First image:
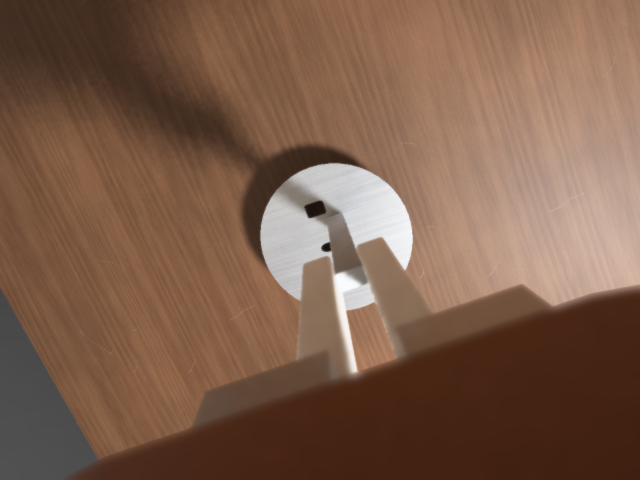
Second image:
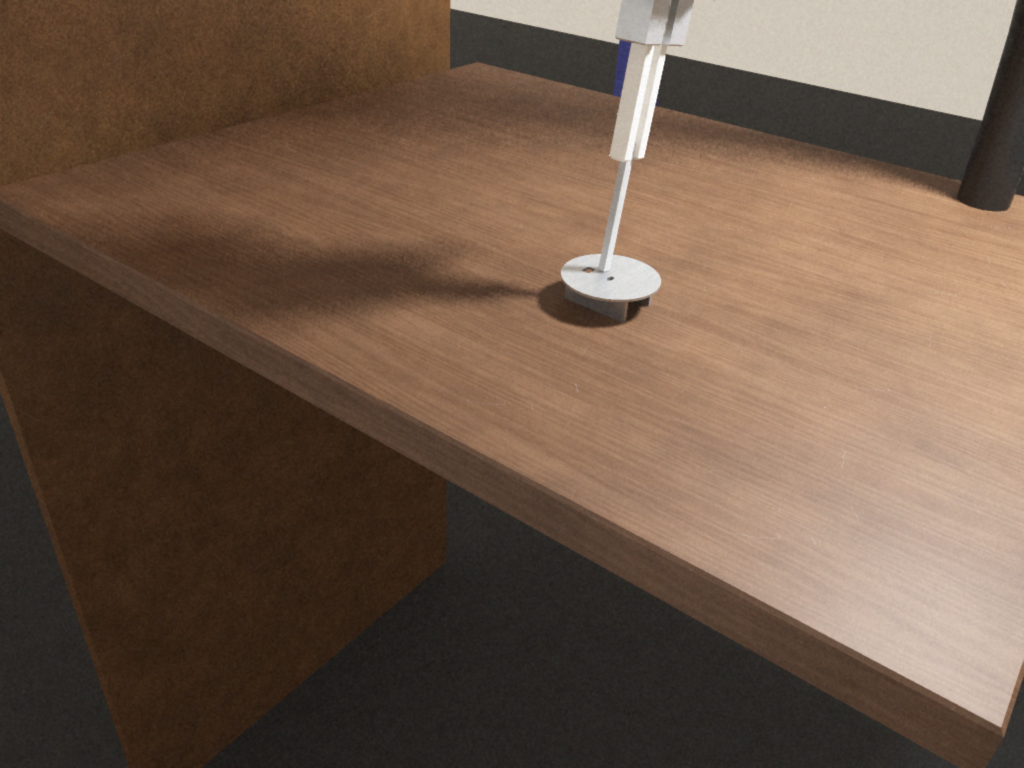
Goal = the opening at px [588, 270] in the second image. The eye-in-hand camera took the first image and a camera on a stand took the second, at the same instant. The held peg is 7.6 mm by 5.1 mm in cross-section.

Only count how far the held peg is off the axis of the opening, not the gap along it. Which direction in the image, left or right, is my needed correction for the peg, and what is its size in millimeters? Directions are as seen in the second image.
Left, 10.0 mm

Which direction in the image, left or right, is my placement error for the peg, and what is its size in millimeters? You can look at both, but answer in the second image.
Right, 10.0 mm

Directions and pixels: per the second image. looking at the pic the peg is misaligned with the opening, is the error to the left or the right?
to the right

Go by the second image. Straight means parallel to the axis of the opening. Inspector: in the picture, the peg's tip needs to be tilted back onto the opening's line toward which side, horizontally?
Right

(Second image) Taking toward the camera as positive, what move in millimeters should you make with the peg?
1.9 mm

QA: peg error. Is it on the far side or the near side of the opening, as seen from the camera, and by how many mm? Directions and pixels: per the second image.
Far side, 1.9 mm

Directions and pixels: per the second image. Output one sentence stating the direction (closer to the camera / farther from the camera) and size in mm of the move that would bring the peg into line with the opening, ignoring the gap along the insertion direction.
Move it 1.9 mm closer to the camera.

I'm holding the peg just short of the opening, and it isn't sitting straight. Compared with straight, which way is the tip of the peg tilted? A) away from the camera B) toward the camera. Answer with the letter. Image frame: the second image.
B

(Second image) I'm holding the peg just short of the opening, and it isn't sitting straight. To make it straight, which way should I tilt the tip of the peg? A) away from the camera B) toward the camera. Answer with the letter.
A

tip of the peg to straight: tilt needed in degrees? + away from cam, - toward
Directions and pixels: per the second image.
+7°
